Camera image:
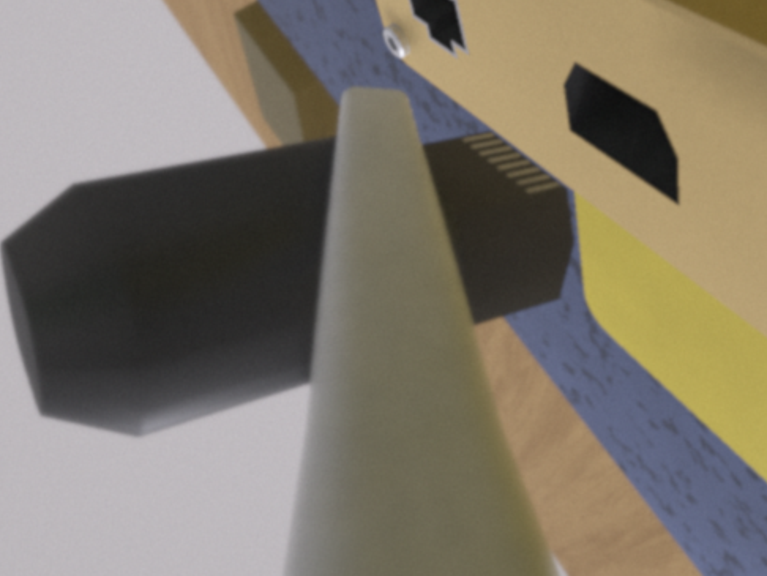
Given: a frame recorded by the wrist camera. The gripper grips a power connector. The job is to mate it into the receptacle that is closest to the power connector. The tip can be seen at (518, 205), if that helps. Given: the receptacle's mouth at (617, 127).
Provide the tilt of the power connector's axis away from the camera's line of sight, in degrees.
53°

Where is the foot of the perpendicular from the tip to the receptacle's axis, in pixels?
(501, 200)

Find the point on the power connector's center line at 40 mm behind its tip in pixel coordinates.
(93, 309)

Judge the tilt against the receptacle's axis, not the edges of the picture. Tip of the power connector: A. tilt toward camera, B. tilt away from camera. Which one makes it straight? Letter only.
A

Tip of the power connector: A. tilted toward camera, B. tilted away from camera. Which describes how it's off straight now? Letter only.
B

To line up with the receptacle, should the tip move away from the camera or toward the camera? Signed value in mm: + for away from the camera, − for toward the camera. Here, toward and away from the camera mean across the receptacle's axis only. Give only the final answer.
+3.2

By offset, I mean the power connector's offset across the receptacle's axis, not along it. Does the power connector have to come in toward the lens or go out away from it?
out

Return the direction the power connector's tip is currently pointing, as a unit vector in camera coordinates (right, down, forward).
[0.88, -0.19, 0.43]

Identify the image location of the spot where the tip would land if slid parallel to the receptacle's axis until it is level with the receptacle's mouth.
(638, 129)

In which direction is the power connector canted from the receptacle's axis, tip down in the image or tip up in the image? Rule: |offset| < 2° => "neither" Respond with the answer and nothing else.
Down

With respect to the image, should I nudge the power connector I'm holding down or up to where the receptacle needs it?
up

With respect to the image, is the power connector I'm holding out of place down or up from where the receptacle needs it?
down
